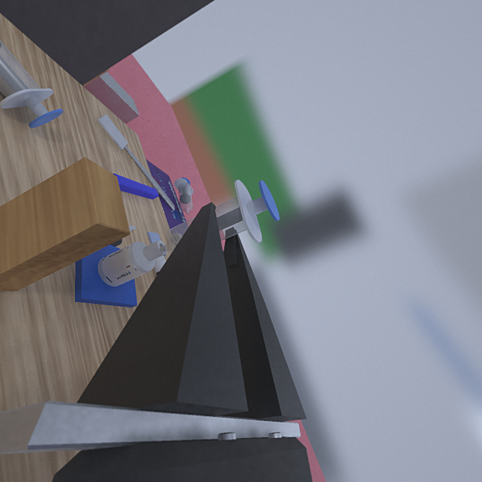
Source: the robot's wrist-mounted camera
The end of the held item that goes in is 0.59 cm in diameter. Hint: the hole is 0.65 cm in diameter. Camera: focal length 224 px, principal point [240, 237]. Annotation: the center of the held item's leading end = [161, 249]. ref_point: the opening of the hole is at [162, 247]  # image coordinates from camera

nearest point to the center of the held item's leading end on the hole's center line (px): [163, 246]

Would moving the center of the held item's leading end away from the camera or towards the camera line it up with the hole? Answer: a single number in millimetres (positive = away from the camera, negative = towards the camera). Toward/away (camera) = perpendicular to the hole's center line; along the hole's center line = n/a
3.7

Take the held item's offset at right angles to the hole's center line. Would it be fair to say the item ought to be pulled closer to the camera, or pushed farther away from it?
pushed

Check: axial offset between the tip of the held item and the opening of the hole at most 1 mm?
yes
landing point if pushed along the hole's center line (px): [161, 250]
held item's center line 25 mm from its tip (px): [187, 238]

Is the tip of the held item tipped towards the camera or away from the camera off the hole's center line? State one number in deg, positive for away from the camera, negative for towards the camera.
11.4

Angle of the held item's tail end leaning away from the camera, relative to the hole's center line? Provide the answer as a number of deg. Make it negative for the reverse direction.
-11.4
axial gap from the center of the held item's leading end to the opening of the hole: 0.6 mm
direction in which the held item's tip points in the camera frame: [-0.87, 0.36, 0.34]
